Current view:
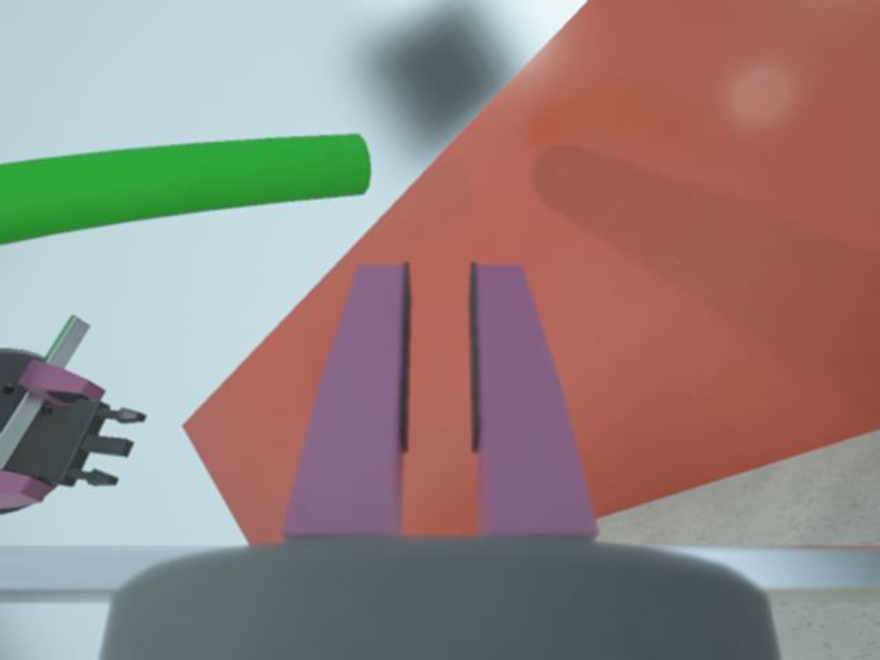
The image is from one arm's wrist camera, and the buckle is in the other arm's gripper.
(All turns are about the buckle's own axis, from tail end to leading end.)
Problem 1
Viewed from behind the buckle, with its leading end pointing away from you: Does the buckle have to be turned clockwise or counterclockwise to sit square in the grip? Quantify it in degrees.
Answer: Counterclockwise, 5°
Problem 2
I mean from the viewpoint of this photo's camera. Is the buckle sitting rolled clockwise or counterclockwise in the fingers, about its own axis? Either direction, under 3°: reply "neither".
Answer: Counterclockwise
